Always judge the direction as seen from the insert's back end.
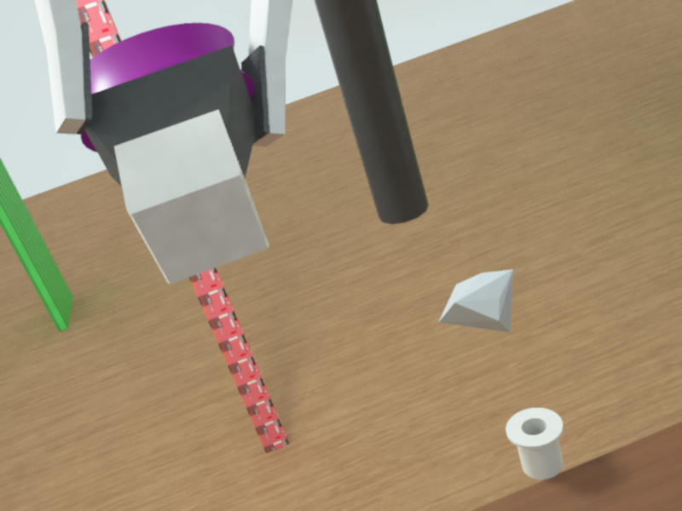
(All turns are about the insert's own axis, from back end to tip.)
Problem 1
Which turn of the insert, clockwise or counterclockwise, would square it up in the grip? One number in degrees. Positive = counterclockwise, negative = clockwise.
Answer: 31
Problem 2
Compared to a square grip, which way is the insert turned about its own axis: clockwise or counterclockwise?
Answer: Clockwise
